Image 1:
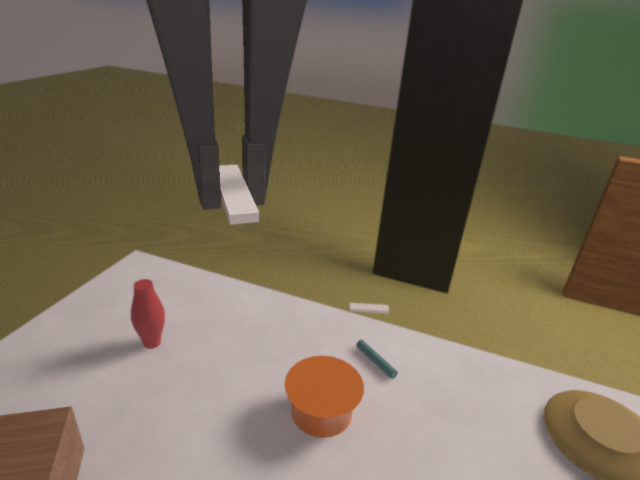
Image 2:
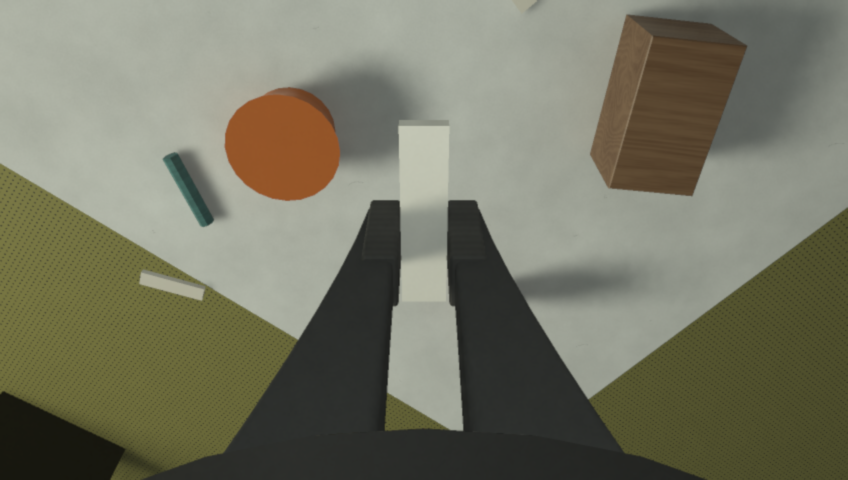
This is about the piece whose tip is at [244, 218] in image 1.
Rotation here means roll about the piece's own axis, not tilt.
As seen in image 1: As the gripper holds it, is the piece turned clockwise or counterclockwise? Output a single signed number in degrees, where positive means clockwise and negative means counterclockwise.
0
